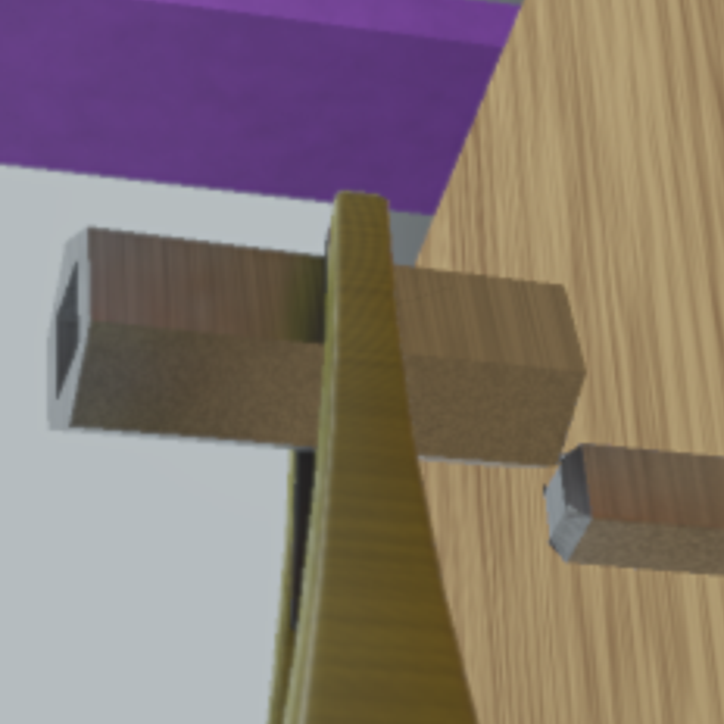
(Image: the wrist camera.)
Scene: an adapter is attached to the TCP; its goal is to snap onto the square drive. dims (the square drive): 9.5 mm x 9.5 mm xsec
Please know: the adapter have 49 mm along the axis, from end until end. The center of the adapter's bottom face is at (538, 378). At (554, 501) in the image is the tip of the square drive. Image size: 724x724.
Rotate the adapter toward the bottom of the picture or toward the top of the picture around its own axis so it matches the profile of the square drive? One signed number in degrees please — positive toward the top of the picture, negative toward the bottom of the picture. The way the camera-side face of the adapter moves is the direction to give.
+2

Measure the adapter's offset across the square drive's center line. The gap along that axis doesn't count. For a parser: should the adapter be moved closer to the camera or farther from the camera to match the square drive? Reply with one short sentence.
It should be moved farther from the camera.

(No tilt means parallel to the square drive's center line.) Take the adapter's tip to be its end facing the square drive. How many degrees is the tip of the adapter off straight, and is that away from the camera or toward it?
11°, away from the camera

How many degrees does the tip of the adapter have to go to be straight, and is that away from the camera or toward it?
11°, toward the camera

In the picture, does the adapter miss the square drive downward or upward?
It misses upward in the picture.

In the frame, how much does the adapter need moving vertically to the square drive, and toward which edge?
12 mm, toward the bottom edge
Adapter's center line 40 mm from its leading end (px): (160, 339)
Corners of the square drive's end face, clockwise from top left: (561, 449), (569, 513), (548, 552), (540, 489)
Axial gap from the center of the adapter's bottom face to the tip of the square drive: 4 mm
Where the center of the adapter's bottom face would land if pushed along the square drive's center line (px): (576, 382)
